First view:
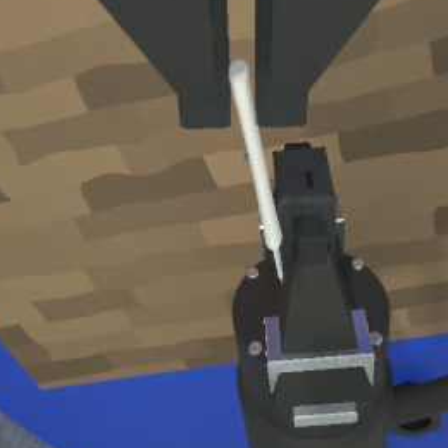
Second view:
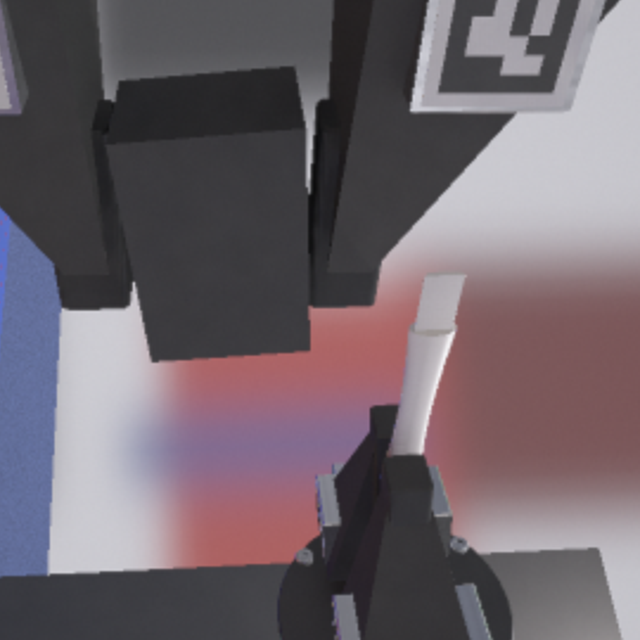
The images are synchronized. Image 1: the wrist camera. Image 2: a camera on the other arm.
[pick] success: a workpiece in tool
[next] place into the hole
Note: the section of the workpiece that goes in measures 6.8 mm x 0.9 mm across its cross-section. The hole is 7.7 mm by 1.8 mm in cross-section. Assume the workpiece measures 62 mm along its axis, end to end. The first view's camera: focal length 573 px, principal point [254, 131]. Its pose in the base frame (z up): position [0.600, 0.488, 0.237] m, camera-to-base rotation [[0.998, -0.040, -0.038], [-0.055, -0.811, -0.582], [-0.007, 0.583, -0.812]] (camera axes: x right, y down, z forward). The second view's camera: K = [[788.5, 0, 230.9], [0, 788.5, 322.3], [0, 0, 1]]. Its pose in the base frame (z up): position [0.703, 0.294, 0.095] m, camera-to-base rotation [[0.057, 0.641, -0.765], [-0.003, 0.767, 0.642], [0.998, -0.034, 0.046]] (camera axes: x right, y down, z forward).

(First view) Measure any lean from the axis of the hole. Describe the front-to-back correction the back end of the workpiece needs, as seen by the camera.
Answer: Leaning toward the camera
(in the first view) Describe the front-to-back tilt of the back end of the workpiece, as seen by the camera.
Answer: Leaning away from the camera
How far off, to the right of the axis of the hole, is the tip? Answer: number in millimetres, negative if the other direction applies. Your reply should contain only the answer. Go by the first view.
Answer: -10
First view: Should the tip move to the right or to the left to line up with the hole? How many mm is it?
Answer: 10 mm right
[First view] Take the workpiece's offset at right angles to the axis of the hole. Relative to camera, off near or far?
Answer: Near
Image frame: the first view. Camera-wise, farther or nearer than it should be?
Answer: Nearer
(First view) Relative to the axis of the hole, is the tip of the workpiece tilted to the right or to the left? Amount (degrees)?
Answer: 4 degrees right
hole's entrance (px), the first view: [308, 178]
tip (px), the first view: [280, 269]
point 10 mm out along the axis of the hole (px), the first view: [307, 154]
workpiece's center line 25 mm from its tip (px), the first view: [266, 202]
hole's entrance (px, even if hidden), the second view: [250, 331]
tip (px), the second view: [444, 273]
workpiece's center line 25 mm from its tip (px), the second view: [423, 370]
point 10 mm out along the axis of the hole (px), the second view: [254, 375]
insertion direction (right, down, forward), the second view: [-0.08, -0.74, -0.67]
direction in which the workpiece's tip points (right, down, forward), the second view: [-0.03, -0.69, -0.72]
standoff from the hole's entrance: 0 mm
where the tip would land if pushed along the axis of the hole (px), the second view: [444, 272]
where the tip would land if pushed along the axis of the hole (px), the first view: [280, 270]
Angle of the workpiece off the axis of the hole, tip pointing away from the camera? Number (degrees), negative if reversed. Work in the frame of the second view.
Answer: -4
